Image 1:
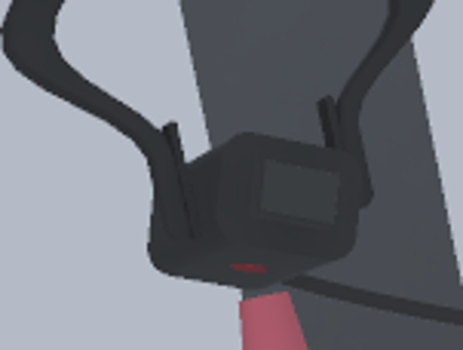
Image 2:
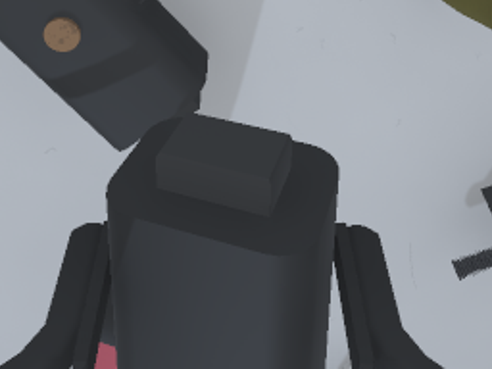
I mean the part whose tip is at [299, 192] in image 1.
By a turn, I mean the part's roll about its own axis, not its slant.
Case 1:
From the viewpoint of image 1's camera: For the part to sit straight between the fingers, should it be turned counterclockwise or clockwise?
Counterclockwise

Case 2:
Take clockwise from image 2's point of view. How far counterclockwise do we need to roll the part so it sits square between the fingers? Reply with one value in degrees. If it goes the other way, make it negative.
+20

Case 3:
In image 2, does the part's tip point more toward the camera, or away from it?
Toward
